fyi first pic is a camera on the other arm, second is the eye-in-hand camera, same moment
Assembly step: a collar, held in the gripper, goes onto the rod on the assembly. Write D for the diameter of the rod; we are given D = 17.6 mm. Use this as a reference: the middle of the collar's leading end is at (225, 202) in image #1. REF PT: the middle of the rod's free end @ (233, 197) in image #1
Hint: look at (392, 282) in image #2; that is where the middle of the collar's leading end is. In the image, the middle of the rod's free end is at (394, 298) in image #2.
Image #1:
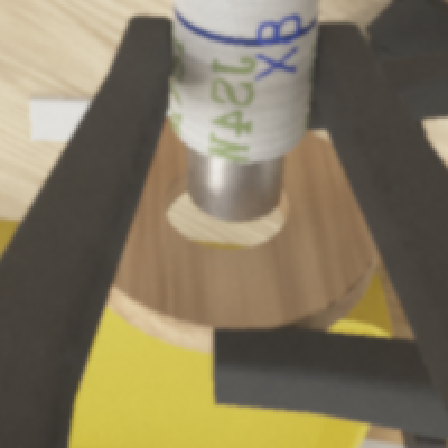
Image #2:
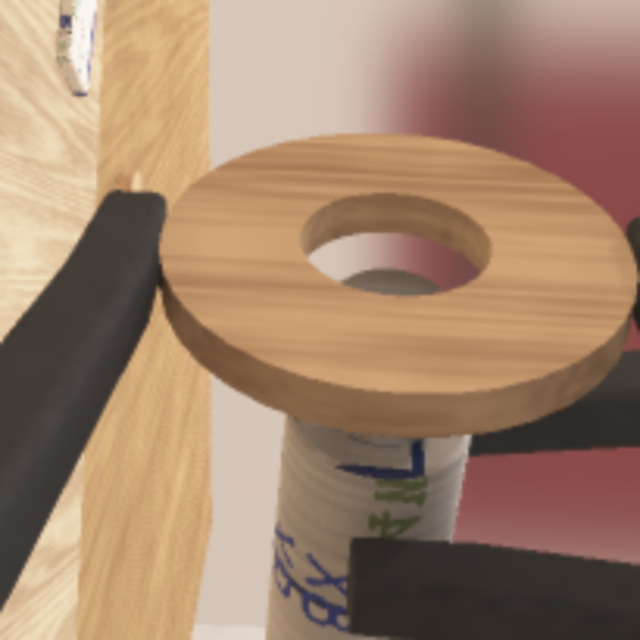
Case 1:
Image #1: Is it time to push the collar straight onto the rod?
No. Swing the collar's tail end 3° towards the camera, pivoting on its leading end. Then slide it straight on.
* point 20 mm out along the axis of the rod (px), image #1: (229, 276)
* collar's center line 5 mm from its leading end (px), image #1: (225, 222)
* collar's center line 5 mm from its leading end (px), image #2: (395, 248)
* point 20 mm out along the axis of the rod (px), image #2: (413, 155)
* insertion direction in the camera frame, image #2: [-0.07, 0.89, 0.45]
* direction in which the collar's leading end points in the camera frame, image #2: [-0.02, 0.89, 0.46]
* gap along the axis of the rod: 1.4 mm
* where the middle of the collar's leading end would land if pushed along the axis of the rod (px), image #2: (391, 292)
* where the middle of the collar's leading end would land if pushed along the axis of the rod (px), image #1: (226, 196)
